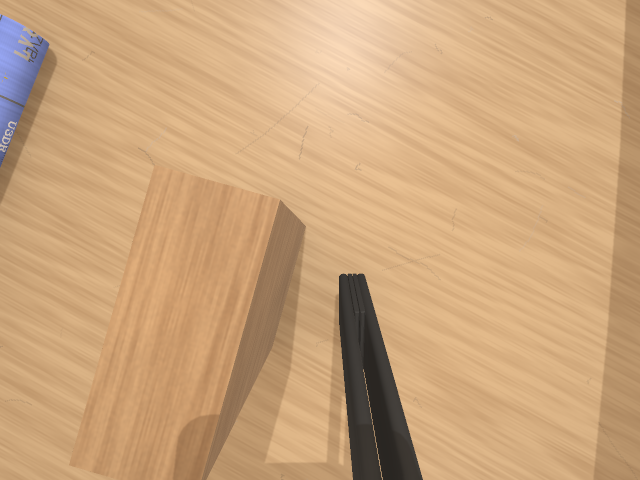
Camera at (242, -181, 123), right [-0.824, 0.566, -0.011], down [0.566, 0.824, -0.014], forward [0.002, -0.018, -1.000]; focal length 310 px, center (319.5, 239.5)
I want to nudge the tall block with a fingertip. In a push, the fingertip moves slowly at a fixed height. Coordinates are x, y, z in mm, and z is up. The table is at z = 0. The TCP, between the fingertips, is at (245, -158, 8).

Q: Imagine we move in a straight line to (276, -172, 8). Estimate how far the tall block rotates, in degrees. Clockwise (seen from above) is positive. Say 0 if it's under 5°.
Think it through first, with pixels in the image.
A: The push goes from (351, 299) to (260, 316).
In the image, it goes mostly left.
The center of mass is at (238, 294). Projected to the push's height, it's at (259, 281).
The push's line passes below the center of mass.
Pushing left, below the center of mass, turns it clockwise.
Answer: 24

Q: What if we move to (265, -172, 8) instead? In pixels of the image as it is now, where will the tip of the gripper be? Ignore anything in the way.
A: (287, 300)
